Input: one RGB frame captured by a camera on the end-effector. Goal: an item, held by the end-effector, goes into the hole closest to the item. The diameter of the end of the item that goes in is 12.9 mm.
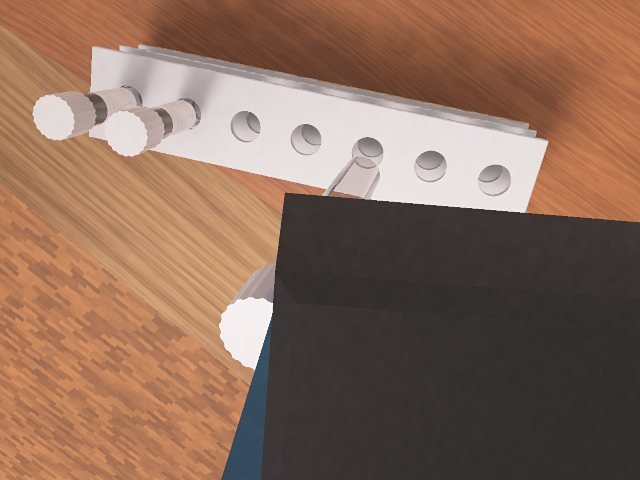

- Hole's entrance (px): [367, 153]
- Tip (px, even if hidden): [361, 174]
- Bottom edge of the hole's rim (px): [367, 168]
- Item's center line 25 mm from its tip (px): [346, 198]
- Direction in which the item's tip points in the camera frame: [0.25, -0.39, 0.89]
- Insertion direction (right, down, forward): [0.16, -0.33, 0.93]
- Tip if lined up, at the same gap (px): [354, 183]
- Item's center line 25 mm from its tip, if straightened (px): [353, 192]
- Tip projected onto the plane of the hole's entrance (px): [373, 145]

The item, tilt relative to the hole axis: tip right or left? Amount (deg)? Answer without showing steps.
5° right

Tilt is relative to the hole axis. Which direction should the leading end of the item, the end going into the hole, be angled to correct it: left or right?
left

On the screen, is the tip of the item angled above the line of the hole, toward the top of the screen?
Yes

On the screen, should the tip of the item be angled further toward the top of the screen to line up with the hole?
No

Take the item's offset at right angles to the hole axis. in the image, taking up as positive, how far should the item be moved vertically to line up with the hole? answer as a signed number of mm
-3.2 mm

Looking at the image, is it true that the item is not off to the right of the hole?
No

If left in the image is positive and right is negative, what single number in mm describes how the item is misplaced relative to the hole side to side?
-2.5 mm
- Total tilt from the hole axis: 7°
